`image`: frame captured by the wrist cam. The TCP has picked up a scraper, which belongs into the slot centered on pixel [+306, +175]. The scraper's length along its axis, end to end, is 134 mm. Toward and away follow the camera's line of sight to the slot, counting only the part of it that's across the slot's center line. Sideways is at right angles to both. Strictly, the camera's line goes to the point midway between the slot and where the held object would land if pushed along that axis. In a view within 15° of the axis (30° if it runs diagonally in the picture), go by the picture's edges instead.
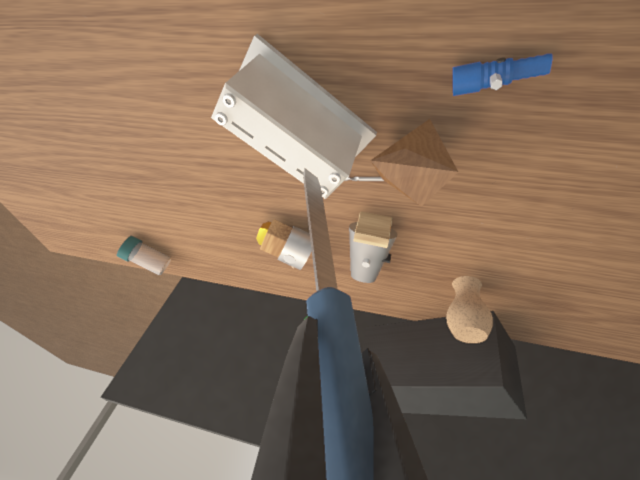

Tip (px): (311, 173)
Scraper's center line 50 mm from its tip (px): (321, 250)
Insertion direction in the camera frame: [0.25, -0.71, 0.66]
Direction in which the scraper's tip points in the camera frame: [-0.11, -0.79, 0.60]
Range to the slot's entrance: 18.7 cm
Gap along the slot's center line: 10.8 mm
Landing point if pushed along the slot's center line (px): (316, 161)
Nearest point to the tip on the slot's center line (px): (300, 187)
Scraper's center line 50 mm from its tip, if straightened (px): (279, 240)
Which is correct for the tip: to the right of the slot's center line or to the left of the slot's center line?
Right
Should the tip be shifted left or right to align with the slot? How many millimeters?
Left, 1.6 mm
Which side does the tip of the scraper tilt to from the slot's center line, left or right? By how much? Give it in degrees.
Left, 21 deg
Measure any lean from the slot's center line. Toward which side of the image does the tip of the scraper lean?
Left
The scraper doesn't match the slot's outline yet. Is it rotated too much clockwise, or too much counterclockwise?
It's rotated too much clockwise.
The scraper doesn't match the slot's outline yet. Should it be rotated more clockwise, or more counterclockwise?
It should be rotated more counterclockwise.
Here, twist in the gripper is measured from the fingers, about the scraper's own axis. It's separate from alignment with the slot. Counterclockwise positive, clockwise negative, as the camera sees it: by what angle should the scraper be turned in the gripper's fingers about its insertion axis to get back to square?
13°
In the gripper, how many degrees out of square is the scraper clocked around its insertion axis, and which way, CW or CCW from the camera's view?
13° CW
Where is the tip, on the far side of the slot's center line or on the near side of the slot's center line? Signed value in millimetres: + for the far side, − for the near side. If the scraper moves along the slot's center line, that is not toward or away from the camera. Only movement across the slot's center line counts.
-12.1
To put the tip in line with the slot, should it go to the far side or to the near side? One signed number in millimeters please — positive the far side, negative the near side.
12.1
